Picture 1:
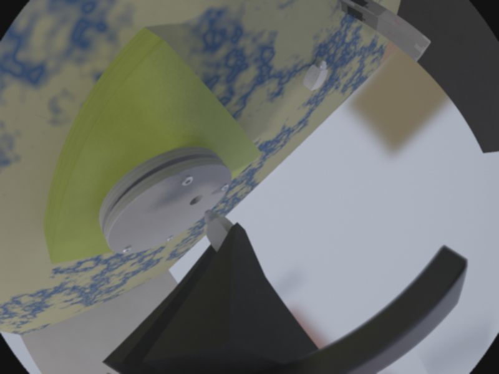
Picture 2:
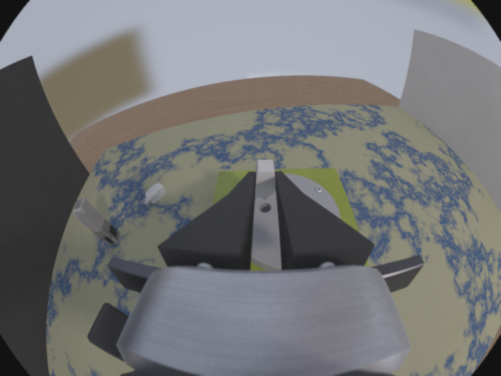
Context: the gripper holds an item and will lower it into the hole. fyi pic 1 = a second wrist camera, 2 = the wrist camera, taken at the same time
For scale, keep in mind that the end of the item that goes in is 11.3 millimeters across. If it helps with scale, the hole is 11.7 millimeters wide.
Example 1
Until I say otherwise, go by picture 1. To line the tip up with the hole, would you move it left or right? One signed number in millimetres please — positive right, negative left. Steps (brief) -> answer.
Tip at x=207, y=211, hole at x=196, y=200
Gap along the axis ≈ 10.3 mm
Pushed straight in, it lands at x=199, y=200
Its miss has a component of 2.2 px right
Scale that way ≈ 1.36 px/mm
Offset = 2.2 / 1.36 = 1.6 mm
So: -1.6

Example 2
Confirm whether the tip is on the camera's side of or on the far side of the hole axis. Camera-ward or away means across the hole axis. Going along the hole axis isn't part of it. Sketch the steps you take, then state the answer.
Picture 1: tip at x=207, y=211, hole at x=196, y=200
Picture 2: tip at x=264, y=197, hole at x=265, y=207
Let g be the gap along the axis, d the offset away from picture 1's camera, and s the offset to the right in picture 1
s ≈ 1.6 mm
In picture 1 it looks 10.9 mm out along the axis: 0.94 g + 0.33 d = 10.9
In picture 2 it looks 9.2 mm out along the axis: 0.59 g + 0.74 d + 0.34 s = 9.2
Solving: g = 10.4 mm, d = 3.4 mm
So: far side

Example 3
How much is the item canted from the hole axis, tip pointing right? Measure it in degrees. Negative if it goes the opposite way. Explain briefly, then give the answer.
Tip at x=207, y=211
20 mm back along its center line: x=222, y=233
If it were straight, that would be at x=223, y=233
The difference has a component of 0.7 px left
At about 1.41 px/mm, that's 0.7 / 1.41 = 0.5 mm
Its tail end leans asin(0.5 / 20) = 1° that way, so its tip points right
So: 1

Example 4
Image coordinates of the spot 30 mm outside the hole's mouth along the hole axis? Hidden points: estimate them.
x=220, y=234

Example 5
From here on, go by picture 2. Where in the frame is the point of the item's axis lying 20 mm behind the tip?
x=265, y=182

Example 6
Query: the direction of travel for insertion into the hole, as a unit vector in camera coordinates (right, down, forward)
[0.07, 0.67, 0.74]

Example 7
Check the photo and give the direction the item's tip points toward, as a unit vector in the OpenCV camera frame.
[0.04, 0.68, 0.73]

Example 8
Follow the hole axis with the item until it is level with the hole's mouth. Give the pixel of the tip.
x=265, y=204
